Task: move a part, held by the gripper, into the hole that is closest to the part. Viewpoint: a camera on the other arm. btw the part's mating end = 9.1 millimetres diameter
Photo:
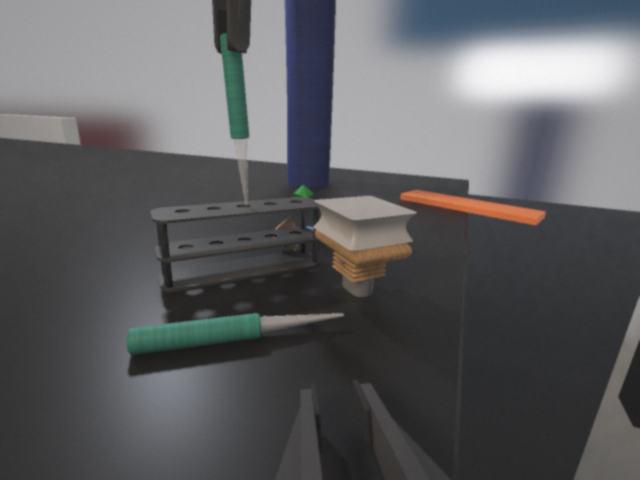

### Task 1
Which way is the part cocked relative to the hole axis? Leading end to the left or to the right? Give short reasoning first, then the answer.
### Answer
Leading end at (246, 204)
50 mm back along its center line: (240, 136)
If it were straight, that would be at (244, 136)
The difference has a component of 4.6 px to the left
At about 1.45 px/mm, that's 4.6 / 1.45 = 3.2 mm
Its back end leans asin(3.2 / 50) = 4° that way, so its leading end points to the right
=> Right
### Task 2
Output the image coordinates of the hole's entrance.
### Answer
(243, 205)
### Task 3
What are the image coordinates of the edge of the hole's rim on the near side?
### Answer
(243, 207)
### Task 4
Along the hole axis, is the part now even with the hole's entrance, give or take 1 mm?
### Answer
Yes
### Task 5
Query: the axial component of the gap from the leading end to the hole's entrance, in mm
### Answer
0.5 mm
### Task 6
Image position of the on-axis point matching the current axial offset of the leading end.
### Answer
(243, 205)
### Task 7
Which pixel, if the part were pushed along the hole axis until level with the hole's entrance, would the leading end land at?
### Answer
(246, 205)
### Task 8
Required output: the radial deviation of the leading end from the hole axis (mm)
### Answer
2.7 mm
